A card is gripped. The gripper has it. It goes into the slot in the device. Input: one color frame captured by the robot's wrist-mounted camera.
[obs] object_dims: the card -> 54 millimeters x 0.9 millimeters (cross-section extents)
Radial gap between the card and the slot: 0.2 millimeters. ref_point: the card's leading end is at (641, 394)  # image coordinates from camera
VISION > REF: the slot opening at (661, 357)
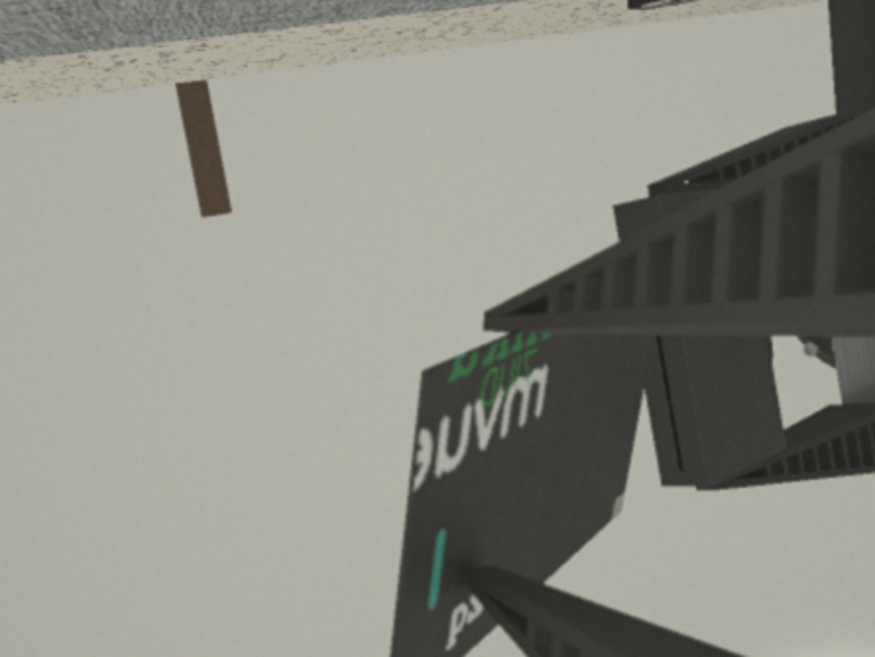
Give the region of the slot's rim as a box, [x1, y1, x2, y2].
[639, 247, 682, 466]
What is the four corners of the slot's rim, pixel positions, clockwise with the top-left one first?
(639, 247), (644, 247), (682, 466), (677, 466)
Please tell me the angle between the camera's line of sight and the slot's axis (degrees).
35.0°
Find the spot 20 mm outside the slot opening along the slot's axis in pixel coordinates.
(610, 373)
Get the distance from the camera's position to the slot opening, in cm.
23.0 cm
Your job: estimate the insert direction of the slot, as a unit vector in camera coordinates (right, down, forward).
[0.70, -0.15, 0.70]
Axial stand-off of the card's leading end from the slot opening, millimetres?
25.4 mm
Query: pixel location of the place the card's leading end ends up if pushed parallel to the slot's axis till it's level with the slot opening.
(705, 371)
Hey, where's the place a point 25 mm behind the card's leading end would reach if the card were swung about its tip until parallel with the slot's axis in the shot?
(566, 421)
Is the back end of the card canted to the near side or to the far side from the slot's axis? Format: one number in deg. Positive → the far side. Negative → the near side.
-11.1
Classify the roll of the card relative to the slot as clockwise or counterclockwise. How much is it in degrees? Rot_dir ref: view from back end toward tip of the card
Clockwise, 23.0°
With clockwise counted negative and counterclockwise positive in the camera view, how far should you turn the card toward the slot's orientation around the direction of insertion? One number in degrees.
+23.0°
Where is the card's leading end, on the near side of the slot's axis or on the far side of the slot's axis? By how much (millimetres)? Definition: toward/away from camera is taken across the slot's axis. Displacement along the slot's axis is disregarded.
Near side, 10.1 mm
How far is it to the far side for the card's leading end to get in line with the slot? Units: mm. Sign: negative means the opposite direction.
10.1
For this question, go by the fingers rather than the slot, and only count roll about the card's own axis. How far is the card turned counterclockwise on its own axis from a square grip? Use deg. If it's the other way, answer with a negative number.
-13.0
